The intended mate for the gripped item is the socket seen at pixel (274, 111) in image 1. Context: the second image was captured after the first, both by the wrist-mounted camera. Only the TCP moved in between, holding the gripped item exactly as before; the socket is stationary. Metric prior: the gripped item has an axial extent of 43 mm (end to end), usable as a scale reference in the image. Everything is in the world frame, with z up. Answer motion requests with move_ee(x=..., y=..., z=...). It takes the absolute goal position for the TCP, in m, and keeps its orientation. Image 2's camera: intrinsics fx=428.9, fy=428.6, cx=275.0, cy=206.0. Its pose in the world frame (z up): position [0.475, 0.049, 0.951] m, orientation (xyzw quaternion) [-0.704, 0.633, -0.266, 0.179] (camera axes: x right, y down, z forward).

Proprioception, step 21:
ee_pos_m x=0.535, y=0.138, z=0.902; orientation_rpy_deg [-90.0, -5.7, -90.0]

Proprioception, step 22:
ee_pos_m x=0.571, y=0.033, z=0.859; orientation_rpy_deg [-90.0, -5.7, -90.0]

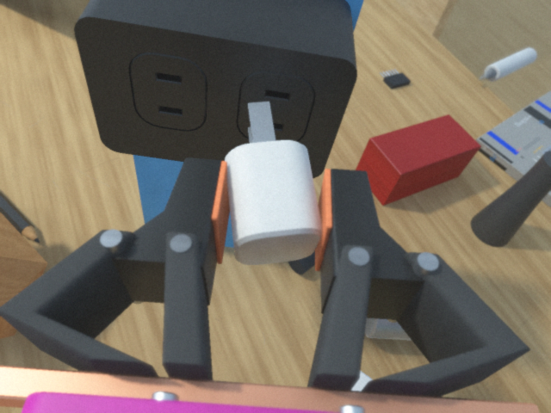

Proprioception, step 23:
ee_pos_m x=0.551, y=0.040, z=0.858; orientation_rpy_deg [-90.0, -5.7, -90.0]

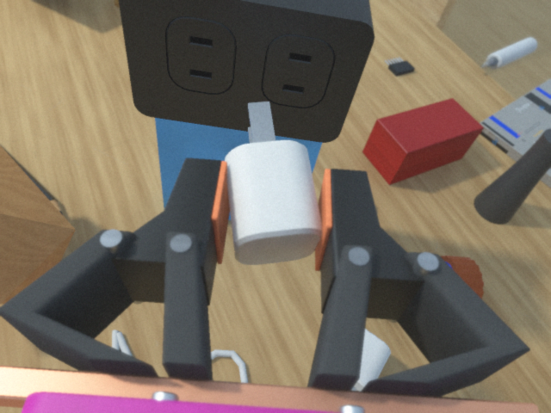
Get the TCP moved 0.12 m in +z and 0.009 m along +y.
move_ee(x=0.551, y=0.049, z=0.978)
